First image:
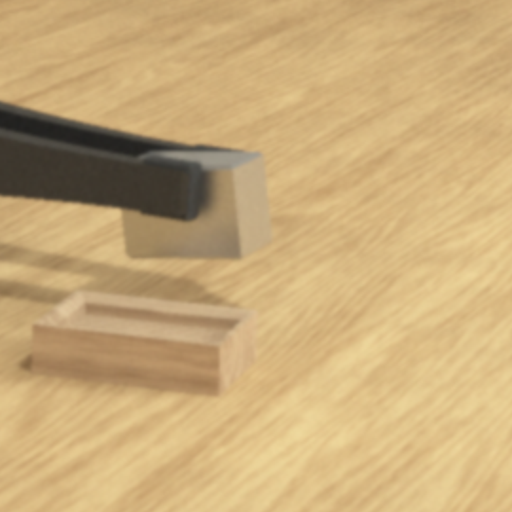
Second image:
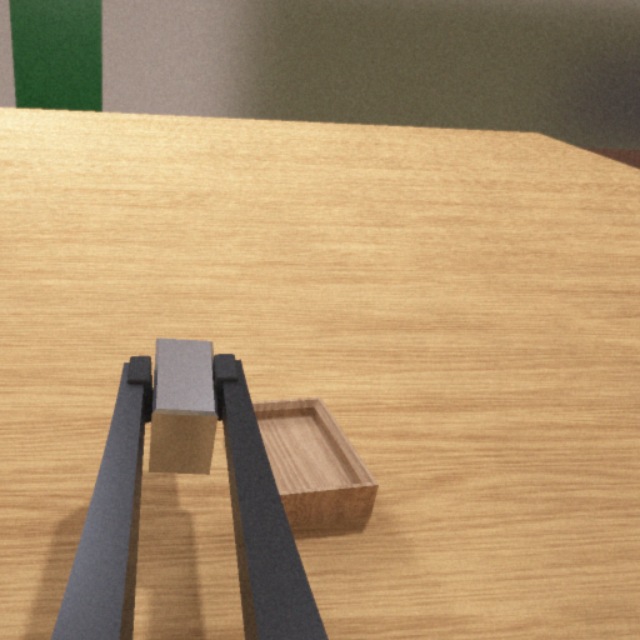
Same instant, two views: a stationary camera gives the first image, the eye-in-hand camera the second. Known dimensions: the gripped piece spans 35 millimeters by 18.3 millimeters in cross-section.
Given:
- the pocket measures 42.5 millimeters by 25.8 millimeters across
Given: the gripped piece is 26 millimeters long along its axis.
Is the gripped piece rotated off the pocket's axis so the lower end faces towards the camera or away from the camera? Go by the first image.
towards
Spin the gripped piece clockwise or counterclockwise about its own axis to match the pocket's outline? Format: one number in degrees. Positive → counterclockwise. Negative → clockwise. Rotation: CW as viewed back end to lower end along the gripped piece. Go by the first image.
10
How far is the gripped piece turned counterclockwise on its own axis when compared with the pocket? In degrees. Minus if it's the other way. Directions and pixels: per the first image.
-10
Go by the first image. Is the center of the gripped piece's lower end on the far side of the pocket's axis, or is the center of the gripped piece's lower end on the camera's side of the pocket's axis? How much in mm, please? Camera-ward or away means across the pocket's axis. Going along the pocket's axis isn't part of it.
far side, 40.8 mm
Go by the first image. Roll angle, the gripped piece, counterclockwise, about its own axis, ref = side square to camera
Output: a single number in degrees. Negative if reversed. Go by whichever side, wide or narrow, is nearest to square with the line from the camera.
-29
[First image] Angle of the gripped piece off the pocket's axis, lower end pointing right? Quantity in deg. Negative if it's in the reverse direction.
7
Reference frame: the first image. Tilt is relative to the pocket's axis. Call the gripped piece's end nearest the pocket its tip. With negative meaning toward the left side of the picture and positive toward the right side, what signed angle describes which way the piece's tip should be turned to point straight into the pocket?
-7°
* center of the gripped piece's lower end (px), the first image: [199, 251]
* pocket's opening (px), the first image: [146, 317]
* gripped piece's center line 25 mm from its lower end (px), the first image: [189, 160]
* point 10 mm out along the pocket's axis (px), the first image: [147, 279]
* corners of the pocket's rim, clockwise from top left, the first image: [50, 321], [85, 295], [241, 313], [211, 340]
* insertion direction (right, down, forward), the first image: [-0.02, 0.97, 0.24]
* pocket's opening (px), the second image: [302, 440]
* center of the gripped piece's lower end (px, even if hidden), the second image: [178, 434]
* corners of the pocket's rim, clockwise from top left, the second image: [248, 407], [315, 402], [363, 478], [286, 486]
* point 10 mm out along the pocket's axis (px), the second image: [306, 416]
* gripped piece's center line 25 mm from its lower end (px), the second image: [185, 374]
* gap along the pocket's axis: 6.4 mm
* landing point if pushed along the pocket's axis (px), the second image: [178, 450]
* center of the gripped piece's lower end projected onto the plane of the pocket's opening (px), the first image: [198, 275]
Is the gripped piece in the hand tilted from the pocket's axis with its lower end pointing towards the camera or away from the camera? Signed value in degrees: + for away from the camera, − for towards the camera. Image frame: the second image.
7
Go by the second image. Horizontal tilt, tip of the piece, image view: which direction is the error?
Left
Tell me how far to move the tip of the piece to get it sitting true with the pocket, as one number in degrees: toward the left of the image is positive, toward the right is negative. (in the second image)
-3°
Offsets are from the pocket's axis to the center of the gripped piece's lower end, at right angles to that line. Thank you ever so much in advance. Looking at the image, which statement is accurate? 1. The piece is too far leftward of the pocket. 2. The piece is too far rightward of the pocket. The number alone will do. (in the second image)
1
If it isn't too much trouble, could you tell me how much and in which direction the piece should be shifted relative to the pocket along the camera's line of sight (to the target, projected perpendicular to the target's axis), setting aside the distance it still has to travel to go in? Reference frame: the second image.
14.0 mm away from the camera
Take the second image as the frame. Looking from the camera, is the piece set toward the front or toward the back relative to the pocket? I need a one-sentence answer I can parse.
It is set toward the front.
